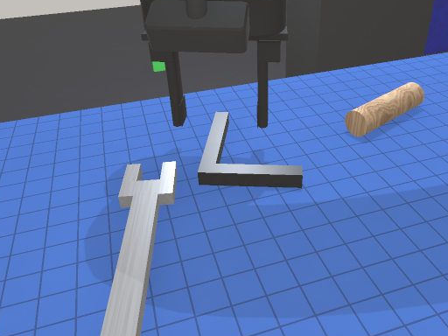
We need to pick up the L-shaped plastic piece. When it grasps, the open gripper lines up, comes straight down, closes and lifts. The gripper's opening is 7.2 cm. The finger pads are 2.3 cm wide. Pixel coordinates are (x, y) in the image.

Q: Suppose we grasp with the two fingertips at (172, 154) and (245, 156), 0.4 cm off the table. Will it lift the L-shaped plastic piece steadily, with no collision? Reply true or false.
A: true
